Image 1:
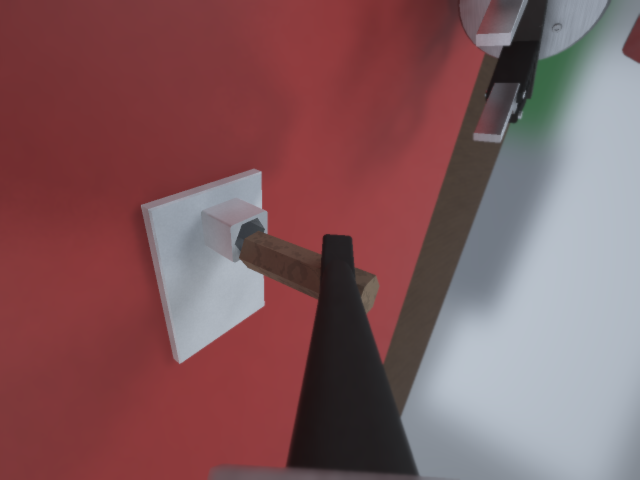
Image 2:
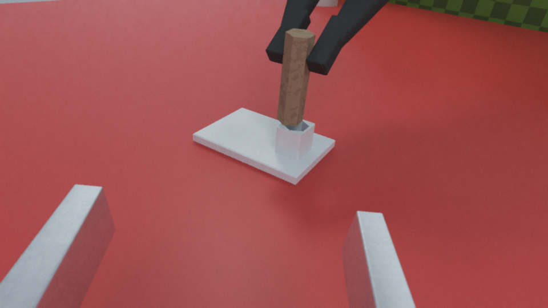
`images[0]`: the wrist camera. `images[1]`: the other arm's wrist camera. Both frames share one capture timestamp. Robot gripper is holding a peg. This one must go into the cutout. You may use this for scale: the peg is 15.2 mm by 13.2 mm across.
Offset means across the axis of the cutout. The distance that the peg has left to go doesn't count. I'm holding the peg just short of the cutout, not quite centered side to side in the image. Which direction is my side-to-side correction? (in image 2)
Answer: Rightward.
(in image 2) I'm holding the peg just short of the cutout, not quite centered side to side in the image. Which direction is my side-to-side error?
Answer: Leftward.
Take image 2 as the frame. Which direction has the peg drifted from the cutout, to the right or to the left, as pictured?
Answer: It has drifted to the left.
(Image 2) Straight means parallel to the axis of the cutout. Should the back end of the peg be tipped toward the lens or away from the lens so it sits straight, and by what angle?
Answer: Away from the lens, 5°
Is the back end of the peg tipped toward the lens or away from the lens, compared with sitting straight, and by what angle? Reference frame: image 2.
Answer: Toward the lens, 5°
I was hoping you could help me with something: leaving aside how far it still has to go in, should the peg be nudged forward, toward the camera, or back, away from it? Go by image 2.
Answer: forward
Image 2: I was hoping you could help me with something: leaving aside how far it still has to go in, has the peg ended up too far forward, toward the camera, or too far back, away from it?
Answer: back
